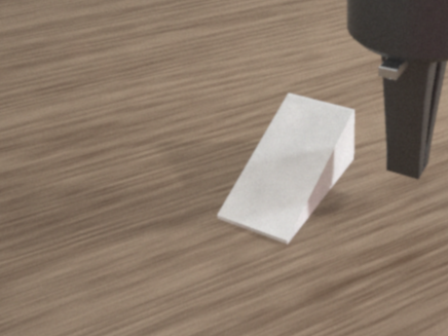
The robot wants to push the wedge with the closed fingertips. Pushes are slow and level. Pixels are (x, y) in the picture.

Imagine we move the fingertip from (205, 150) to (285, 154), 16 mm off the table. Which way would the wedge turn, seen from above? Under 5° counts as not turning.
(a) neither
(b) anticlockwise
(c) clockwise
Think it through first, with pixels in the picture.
In the picture, it goes mostly right.
The center of mass is at (298, 159).
The push's line passes through the center of mass.
Pushing right, through the center of mass, slides it with almost no turn.
Answer: a
